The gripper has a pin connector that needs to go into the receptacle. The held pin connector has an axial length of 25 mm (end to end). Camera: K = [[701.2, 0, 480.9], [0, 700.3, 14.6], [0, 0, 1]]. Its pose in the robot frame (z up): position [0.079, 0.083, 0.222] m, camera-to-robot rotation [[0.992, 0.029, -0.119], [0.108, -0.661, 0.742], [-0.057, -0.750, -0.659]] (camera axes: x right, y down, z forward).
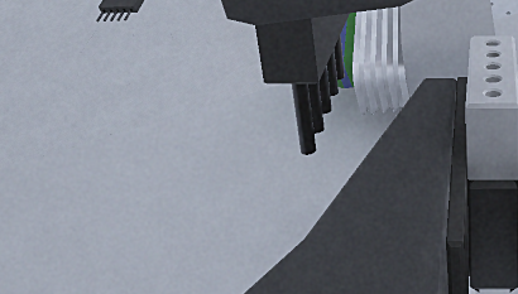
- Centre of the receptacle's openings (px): [492, 65]
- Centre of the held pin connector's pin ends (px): [324, 110]
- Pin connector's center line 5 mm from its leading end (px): [319, 64]
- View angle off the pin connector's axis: 60°
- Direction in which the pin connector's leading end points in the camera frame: [0.02, 0.92, 0.39]
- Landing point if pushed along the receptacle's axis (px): [325, 115]

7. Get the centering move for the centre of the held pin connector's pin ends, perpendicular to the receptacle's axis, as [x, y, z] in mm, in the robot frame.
[15.1, 12.7, -5.1]

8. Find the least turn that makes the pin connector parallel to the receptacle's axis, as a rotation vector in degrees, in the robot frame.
[-3, 0, 0]

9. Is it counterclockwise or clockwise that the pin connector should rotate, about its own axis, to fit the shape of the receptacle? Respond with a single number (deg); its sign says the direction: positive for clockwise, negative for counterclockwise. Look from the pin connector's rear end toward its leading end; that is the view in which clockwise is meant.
+1

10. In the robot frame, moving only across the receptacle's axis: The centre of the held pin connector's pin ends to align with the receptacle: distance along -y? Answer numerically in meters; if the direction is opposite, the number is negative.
-0.0127

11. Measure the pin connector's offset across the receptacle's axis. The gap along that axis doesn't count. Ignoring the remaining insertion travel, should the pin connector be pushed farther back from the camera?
Yes.

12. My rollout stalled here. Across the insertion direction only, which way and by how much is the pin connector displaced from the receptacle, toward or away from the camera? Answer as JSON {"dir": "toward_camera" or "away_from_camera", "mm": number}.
{"dir": "toward_camera", "mm": 9.8}

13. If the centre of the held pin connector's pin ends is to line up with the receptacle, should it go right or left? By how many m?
0.0179 m right

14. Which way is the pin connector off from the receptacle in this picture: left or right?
left

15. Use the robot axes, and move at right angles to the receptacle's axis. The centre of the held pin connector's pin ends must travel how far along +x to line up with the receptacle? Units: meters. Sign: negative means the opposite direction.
+0.0151

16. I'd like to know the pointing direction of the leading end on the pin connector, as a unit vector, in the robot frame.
[0.00, -0.32, -0.95]

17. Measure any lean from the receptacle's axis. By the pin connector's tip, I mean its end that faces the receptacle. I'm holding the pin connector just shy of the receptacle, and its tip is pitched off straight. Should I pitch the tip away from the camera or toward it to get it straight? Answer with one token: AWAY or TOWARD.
TOWARD
